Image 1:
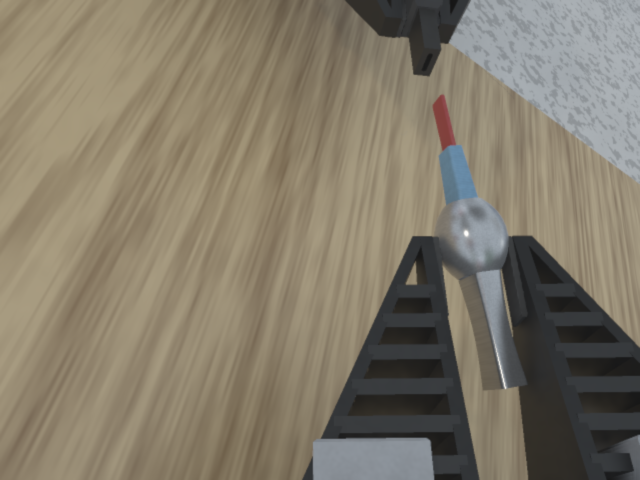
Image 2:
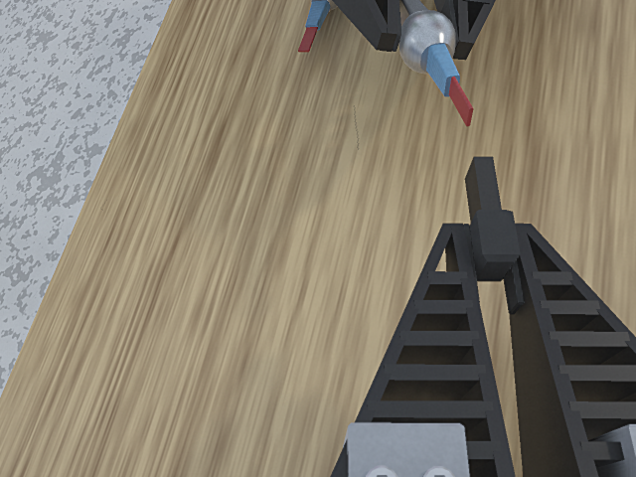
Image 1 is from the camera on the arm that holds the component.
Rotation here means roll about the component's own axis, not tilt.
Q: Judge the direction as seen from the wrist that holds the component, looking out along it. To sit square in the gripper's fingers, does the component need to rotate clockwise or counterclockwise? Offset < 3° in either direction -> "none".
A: counterclockwise

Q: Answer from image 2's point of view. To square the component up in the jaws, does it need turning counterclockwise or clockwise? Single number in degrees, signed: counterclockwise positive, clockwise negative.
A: -10.4

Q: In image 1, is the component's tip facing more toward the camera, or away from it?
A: away

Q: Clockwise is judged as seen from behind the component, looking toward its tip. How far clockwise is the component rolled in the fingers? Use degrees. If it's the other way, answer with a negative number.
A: 10.4

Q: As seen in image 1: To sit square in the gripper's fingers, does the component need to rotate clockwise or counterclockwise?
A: counterclockwise
